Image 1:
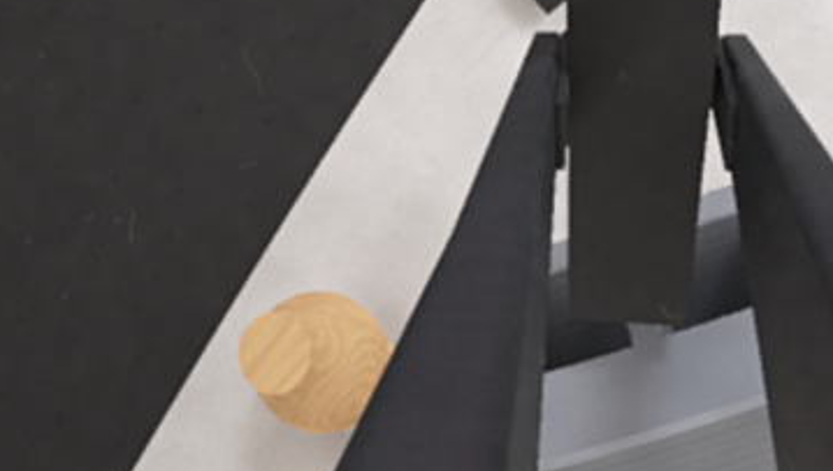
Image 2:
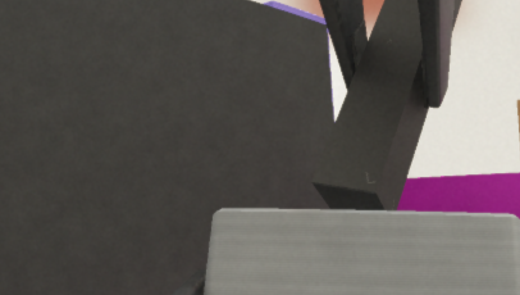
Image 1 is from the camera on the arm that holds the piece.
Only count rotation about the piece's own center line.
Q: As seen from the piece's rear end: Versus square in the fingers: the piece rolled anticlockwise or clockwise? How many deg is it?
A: Clockwise, 5.3°
